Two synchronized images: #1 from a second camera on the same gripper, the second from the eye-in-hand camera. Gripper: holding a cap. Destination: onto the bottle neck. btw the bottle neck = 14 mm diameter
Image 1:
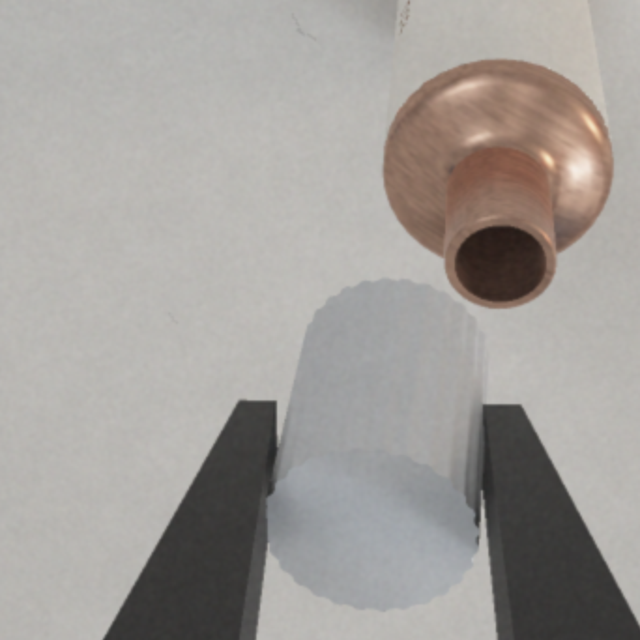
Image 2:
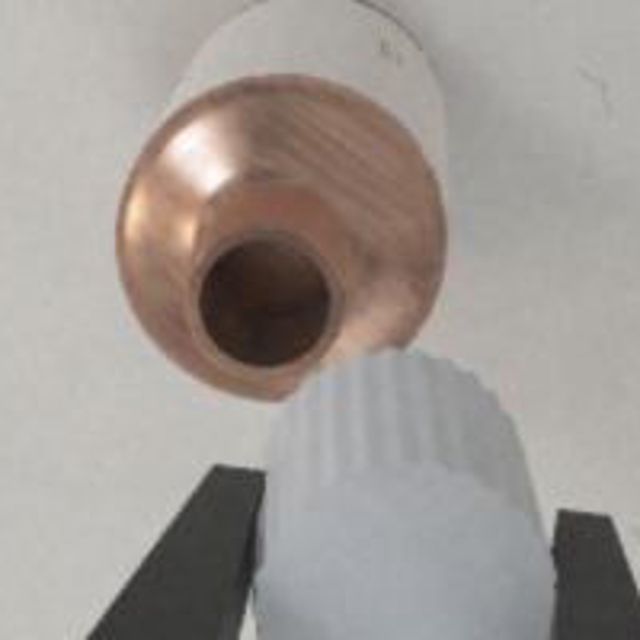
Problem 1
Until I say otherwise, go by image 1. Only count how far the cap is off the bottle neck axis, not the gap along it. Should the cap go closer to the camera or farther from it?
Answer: Farther

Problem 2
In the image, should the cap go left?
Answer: No

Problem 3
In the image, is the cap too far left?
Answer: Yes

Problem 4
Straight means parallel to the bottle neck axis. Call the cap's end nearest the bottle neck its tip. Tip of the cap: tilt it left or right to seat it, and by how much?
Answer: Left by 3°

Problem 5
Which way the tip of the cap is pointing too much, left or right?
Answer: It points too much to the right.
